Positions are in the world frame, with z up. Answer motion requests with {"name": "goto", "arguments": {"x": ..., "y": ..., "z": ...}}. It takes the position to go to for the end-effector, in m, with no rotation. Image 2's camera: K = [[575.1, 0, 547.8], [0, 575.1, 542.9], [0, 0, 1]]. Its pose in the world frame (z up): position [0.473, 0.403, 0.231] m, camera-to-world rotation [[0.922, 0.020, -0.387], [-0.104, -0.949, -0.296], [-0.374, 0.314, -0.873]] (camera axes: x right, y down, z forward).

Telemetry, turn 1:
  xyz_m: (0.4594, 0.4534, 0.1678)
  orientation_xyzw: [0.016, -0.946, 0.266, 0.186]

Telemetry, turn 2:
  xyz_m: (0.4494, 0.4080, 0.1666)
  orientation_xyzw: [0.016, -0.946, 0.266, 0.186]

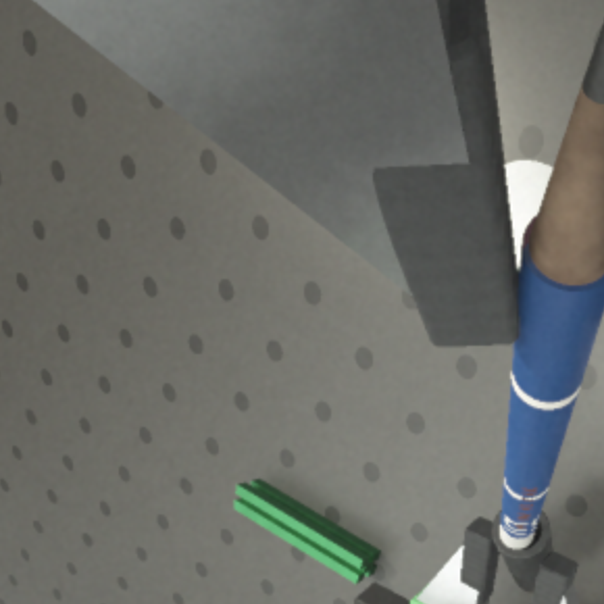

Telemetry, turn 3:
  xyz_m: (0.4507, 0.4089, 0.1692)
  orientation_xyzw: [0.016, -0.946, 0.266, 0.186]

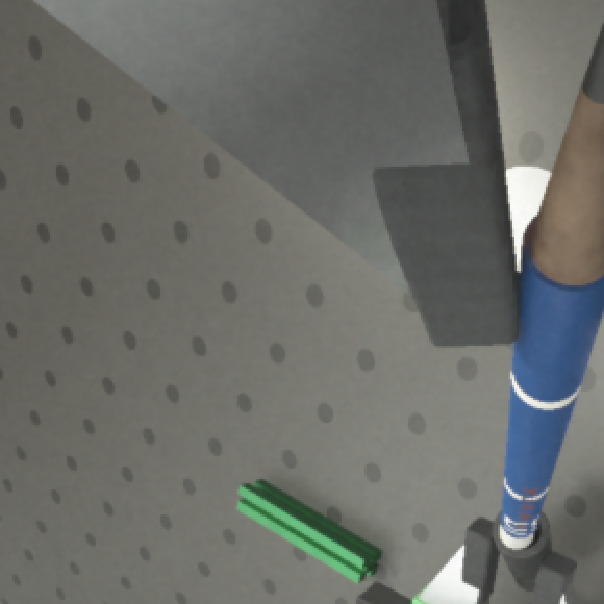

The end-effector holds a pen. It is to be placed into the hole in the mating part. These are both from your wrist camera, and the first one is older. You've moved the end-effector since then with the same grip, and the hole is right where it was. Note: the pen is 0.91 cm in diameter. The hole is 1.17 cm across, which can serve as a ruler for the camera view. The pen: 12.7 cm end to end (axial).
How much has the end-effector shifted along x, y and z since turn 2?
(0.0013, 0.0009, 0.0026)
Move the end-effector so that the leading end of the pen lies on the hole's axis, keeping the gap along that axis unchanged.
{"name": "goto", "arguments": {"x": 0.4511, "y": 0.4109, "z": 0.1677}}
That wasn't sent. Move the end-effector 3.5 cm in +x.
{"name": "goto", "arguments": {"x": 0.4857, "y": 0.4089, "z": 0.1692}}
